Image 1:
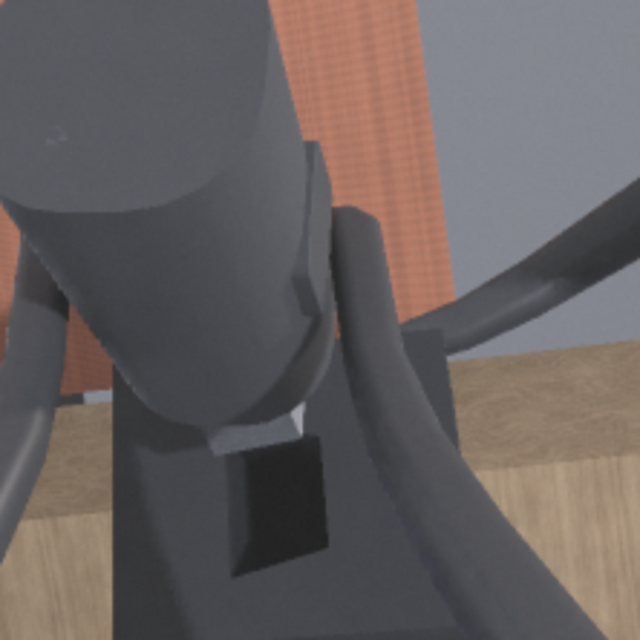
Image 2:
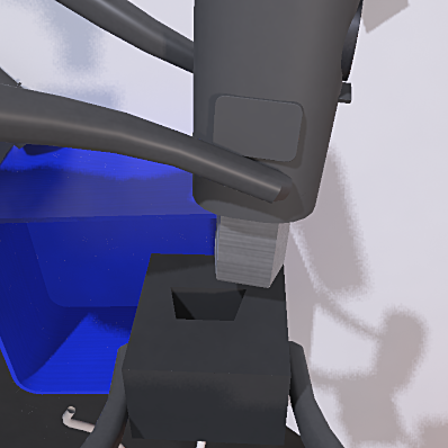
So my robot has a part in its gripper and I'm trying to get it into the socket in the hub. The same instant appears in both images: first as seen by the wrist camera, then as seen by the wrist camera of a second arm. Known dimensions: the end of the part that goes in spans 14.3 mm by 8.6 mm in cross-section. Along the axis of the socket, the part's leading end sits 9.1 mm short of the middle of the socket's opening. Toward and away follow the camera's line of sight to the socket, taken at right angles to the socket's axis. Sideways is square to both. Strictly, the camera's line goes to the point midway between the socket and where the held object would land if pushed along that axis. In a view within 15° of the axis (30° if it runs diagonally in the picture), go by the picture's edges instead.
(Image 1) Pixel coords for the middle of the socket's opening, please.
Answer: (275, 494)
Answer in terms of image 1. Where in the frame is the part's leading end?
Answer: (264, 391)
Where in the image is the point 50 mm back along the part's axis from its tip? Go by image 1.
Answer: (143, 124)
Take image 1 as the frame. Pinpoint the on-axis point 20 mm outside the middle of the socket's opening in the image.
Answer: (241, 433)
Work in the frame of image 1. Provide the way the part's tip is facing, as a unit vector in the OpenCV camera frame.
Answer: [0.23, 0.59, 0.77]
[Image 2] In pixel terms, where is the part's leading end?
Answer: (245, 271)
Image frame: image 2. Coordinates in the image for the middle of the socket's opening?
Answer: (206, 303)
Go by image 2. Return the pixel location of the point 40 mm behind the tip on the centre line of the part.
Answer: (269, 64)
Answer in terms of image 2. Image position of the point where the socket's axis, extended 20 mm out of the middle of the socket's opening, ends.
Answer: (204, 221)
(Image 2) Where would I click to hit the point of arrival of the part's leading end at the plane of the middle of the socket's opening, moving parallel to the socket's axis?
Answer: (244, 307)
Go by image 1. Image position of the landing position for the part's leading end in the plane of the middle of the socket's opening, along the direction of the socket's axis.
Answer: (277, 420)
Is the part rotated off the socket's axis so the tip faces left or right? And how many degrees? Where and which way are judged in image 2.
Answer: Left, 4.0°
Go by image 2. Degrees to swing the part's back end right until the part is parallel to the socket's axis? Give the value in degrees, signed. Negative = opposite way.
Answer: -4.0
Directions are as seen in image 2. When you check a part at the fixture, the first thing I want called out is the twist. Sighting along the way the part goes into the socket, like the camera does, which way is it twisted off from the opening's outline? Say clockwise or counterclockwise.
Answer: clockwise
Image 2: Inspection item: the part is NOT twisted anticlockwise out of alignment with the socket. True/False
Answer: True
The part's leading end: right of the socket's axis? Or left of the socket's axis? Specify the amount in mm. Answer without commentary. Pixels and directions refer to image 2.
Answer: Right, 7.9 mm
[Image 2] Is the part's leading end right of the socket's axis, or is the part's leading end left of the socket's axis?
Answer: Right
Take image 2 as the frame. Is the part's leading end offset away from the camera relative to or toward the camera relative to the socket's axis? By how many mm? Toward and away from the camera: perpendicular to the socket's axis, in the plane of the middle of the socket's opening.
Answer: Toward, 1.1 mm
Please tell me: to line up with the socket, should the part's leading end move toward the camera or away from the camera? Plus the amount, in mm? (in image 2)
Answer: Away, 1.1 mm
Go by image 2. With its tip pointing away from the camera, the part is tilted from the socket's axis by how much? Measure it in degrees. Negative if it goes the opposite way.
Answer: -0.9
